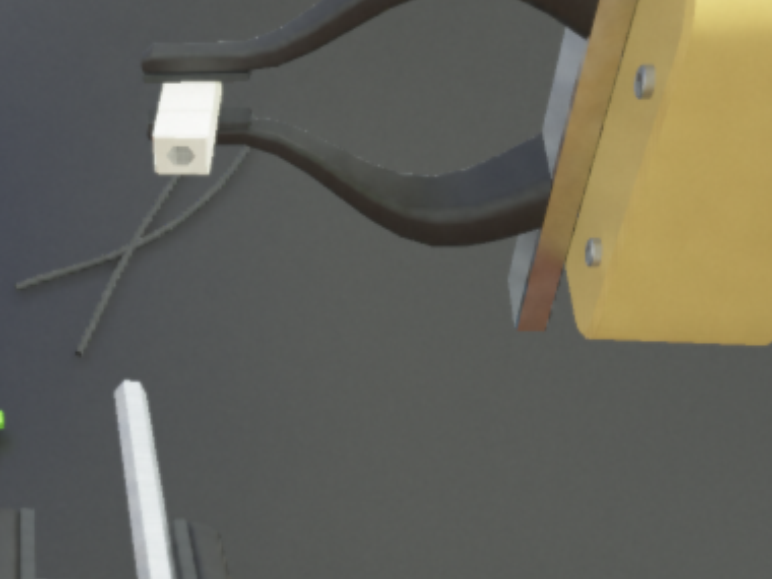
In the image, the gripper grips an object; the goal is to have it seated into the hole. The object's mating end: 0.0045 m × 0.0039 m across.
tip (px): (129, 391)
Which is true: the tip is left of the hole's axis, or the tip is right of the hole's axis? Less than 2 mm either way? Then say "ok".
ok
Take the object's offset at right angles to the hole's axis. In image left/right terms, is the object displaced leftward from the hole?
Yes
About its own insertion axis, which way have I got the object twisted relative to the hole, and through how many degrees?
Clockwise, through 10 degrees.
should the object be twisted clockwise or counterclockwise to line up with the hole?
counterclockwise
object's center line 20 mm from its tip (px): (143, 481)
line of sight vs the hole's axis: 40°
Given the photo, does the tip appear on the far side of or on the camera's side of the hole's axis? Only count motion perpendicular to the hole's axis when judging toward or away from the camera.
far side
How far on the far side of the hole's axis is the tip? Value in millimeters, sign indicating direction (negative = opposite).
2.9
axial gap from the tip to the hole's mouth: 50.9 mm
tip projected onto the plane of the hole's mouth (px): (171, 167)
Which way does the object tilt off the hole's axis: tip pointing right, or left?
left
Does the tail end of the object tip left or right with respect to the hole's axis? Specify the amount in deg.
11° right
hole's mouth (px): (180, 155)
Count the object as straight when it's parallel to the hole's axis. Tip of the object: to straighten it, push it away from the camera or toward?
Toward
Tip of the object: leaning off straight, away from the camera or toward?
Away
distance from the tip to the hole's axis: 3.1 mm
